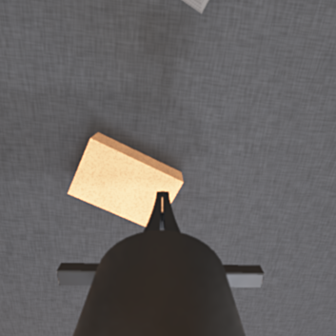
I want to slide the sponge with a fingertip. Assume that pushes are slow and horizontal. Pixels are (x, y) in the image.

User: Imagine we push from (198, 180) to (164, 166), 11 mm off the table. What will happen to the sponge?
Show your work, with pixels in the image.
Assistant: In the image, it goes mostly left.
The center of mass is at (127, 182).
The push's line passes above the center of mass.
Pushing left, above the center of mass, turns it counterclockwise.
Answer: It slides, and turns counterclockwise by about 15° (seen from above).
